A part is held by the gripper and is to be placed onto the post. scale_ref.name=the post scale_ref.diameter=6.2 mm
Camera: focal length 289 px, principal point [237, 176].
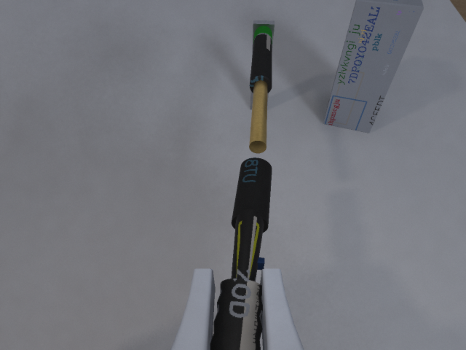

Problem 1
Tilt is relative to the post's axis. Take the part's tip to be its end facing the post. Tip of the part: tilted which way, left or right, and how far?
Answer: 3° to the right
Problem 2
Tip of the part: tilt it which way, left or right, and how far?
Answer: 3° to the left
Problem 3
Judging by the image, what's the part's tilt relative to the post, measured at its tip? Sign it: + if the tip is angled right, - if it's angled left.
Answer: 3°
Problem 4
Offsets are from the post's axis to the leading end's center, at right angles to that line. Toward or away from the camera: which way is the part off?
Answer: Away from the camera
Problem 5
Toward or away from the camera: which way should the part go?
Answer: Toward the camera
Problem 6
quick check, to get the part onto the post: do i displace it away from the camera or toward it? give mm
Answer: toward the camera, 2.4 mm
